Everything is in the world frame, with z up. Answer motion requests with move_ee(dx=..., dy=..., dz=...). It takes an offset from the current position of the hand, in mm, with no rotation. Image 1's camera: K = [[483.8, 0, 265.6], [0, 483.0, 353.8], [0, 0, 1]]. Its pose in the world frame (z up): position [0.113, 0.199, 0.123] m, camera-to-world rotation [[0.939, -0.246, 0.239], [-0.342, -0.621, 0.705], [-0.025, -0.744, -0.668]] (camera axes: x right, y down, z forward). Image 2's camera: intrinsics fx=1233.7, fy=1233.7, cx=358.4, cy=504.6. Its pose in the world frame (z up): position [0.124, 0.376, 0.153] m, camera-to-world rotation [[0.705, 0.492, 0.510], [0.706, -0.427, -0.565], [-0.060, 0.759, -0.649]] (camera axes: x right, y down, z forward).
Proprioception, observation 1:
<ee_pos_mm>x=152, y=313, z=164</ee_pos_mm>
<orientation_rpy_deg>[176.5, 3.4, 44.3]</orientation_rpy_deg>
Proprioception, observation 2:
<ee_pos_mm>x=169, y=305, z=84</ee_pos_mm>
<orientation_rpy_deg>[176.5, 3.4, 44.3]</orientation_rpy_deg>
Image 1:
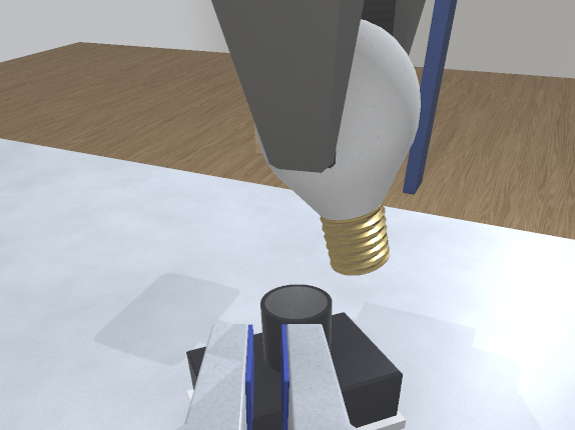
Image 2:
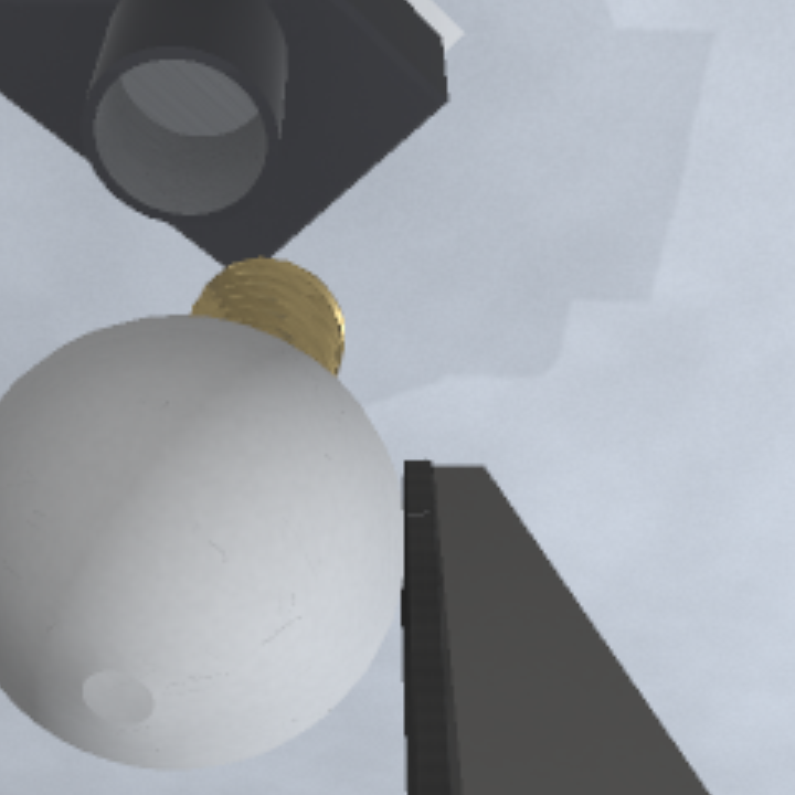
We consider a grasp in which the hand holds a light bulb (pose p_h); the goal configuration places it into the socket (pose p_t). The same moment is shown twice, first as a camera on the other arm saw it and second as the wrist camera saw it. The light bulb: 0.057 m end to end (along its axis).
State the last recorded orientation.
[176.5, 3.4, 44.3]
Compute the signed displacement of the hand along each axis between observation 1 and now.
x=17, y=-8, z=-80
